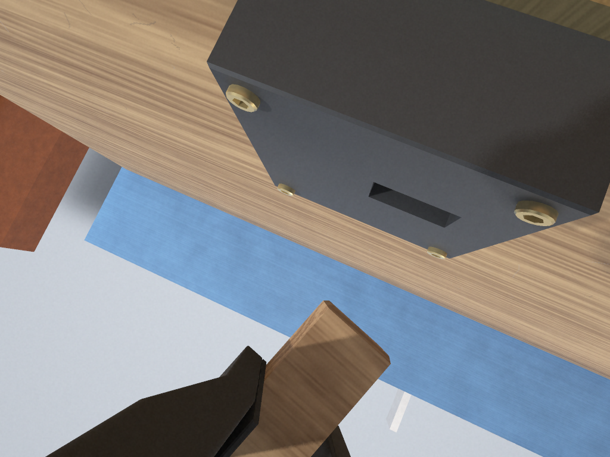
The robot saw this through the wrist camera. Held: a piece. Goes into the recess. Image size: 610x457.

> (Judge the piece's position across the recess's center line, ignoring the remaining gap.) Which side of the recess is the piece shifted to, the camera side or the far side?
The far side, 2 mm.
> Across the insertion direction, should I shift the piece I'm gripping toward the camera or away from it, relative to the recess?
I should shift it toward the camera.
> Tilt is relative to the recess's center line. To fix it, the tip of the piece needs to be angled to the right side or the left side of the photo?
It needs to be angled to the left side.
